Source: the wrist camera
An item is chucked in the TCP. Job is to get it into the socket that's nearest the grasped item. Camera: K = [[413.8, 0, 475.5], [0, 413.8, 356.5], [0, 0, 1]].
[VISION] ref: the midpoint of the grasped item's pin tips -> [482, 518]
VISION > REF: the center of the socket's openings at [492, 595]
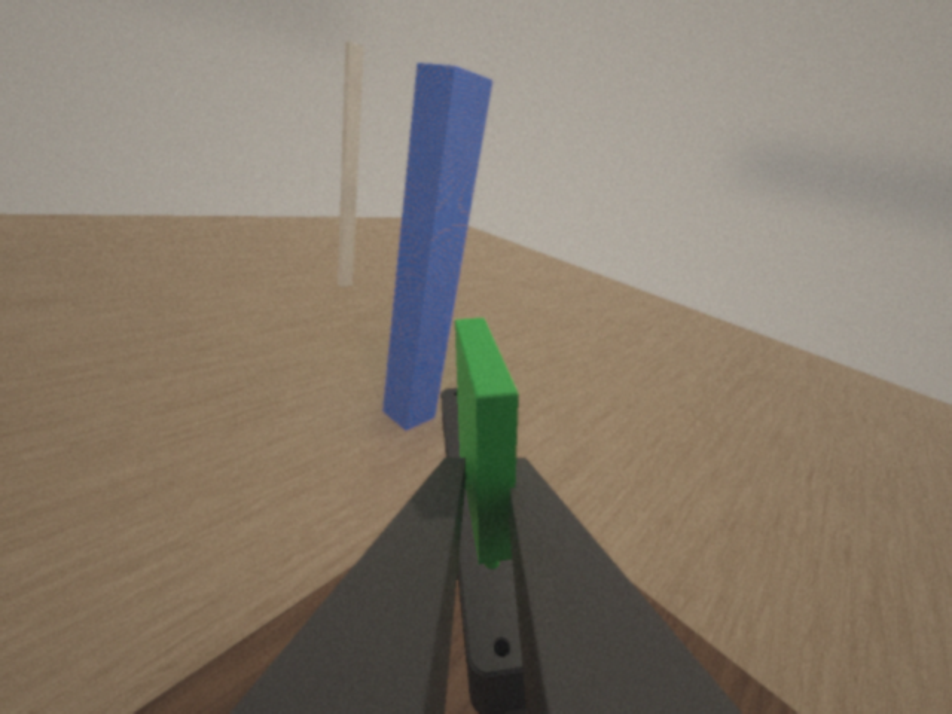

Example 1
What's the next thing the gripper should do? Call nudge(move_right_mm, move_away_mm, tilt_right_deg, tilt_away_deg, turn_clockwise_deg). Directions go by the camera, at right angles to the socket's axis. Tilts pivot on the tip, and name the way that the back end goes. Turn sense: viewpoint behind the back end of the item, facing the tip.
nudge(3.0, -5.9, 0, 0, 1)
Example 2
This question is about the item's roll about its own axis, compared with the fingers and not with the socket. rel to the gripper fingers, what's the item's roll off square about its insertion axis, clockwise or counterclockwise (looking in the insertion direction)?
counterclockwise
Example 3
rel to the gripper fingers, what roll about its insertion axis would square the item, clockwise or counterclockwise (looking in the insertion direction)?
clockwise
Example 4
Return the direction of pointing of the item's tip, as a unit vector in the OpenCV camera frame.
[0.01, 0.89, 0.45]
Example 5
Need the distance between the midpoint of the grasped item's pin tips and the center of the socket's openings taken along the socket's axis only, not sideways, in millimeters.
27 mm
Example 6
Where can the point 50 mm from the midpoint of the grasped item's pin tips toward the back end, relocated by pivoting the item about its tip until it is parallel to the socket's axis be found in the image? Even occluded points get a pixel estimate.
[481, 368]
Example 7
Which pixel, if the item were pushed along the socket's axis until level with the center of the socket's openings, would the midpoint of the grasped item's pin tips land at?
[483, 577]
